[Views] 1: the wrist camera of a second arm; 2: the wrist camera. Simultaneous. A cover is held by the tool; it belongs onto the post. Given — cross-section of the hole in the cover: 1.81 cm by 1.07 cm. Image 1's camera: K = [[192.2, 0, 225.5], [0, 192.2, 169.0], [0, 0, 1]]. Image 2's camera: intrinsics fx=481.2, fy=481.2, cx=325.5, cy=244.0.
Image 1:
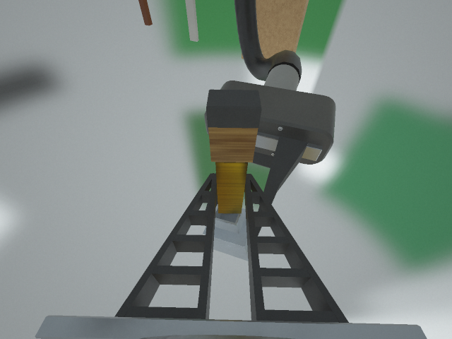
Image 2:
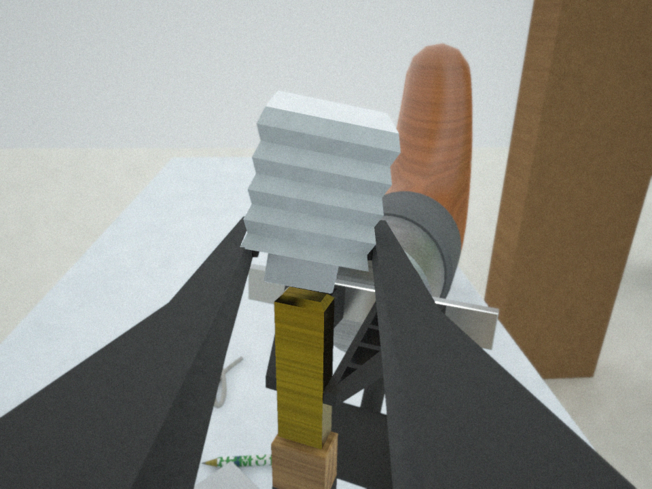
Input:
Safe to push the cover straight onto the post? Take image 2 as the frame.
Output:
No. Swing the cover's rear end 10° to the left and 2° away from the viewer, pivoting on its leading end. Roll it 20° clockwise, as seen from its rear end. Move the cover 1.6 mm to the right and 2.5 mm toward the viewer. Then slide it straight on.
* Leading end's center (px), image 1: [226, 214]
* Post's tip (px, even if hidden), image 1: [229, 209]
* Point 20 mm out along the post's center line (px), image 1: [229, 220]
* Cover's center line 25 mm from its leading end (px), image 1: [231, 228]
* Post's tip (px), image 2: [304, 294]
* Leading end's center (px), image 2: [299, 276]
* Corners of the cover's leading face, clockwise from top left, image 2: [268, 260], [332, 272], [332, 294], [263, 281]
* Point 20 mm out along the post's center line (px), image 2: [304, 236]
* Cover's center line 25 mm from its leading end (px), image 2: [313, 205]
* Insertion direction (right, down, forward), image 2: [-0.02, 0.92, 0.39]
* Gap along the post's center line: 5.0 mm
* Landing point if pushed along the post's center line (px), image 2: [299, 290]
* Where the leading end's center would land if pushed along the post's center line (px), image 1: [226, 210]
